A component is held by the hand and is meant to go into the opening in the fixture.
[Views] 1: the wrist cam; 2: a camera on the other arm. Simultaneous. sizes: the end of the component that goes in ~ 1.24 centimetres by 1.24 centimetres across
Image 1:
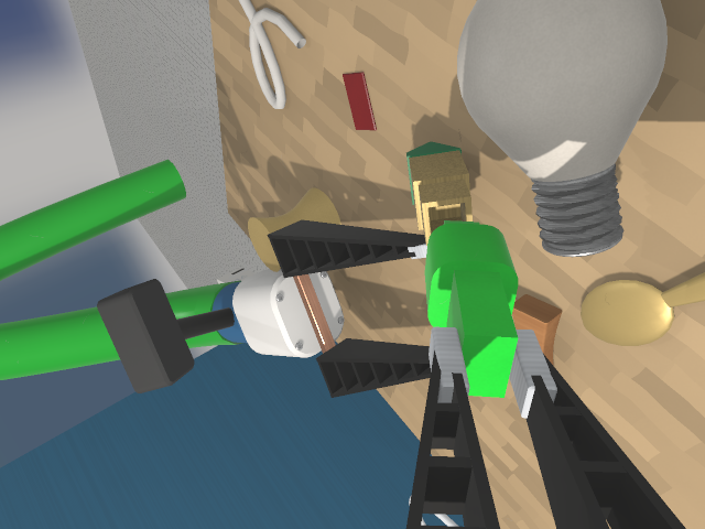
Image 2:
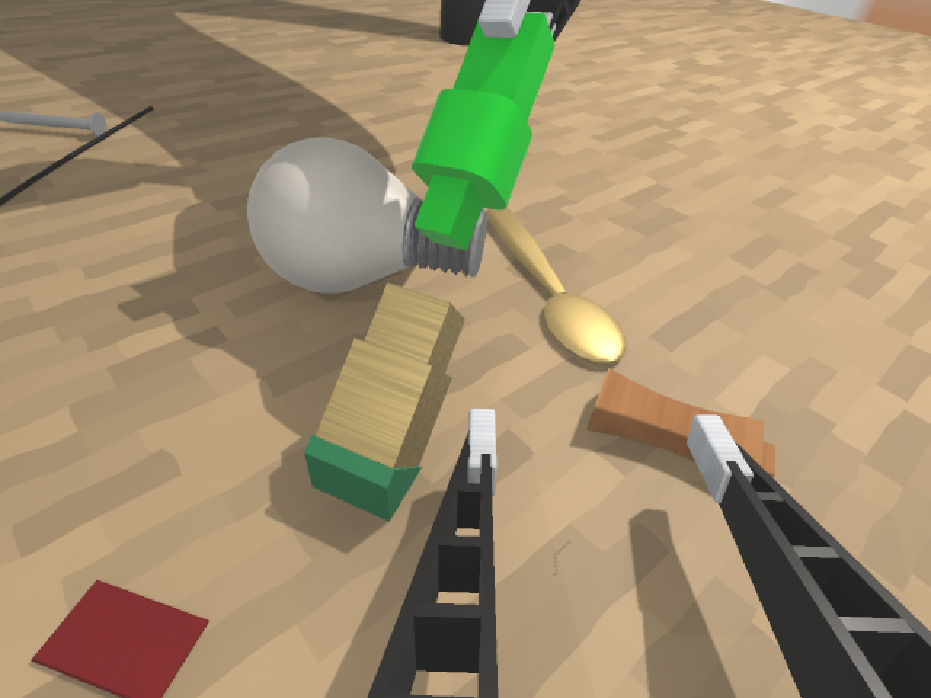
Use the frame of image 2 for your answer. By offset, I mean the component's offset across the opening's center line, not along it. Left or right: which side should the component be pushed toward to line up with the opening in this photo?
right

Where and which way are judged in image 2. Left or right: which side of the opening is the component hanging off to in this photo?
left

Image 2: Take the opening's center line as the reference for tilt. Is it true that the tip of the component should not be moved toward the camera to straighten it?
No

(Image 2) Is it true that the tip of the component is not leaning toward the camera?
Yes

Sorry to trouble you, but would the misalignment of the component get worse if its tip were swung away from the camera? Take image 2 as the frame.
Yes

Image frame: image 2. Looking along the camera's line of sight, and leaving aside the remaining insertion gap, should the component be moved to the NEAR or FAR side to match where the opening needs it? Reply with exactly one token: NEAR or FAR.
NEAR
